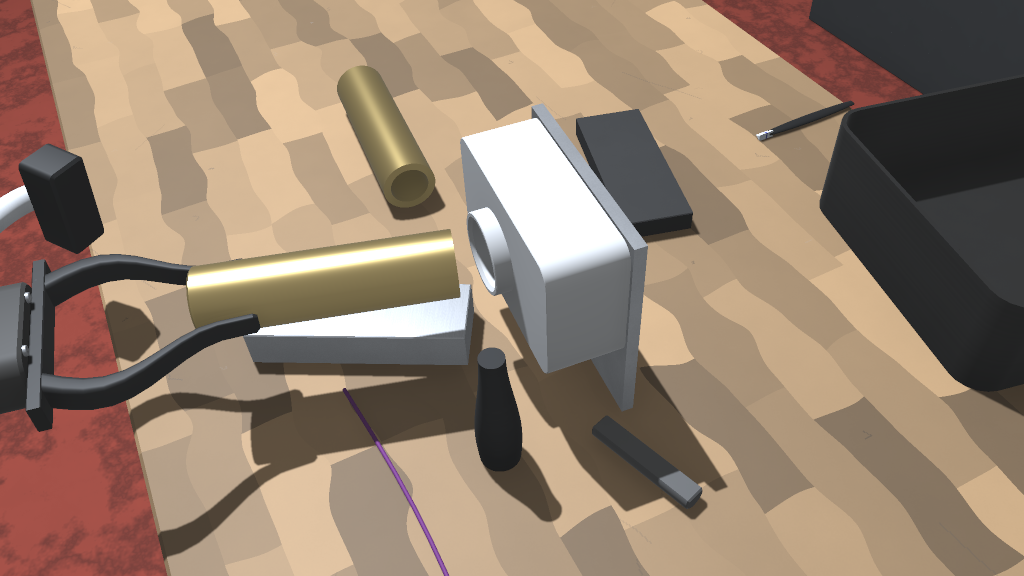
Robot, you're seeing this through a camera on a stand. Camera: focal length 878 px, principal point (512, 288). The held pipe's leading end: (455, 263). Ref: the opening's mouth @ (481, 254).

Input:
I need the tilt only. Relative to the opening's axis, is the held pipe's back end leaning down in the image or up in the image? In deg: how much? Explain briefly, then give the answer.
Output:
Leading end at (455, 263)
50 mm back along its center line: (353, 278)
If it were straight, that would be at (356, 292)
The difference has a component of 14.8 px up in the image
At about 2.08 px/mm, that's 14.8 / 2.08 = 7.1 mm
Its back end leans asin(7.1 / 50) = 8° that way, so its leading end points down in the image
Final answer: up, 8°
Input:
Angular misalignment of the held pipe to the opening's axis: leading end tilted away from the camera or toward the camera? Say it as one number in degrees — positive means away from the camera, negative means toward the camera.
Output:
-8
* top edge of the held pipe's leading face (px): (450, 228)
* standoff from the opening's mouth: 12.5 mm
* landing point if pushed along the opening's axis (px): (479, 256)
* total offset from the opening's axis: 5.6 mm
